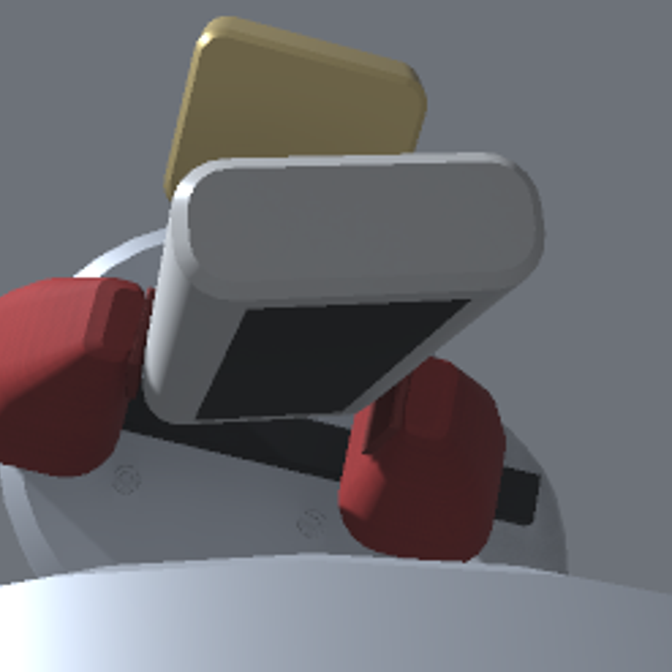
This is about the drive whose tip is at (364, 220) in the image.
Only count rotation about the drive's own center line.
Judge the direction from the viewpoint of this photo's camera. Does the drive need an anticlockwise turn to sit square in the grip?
No
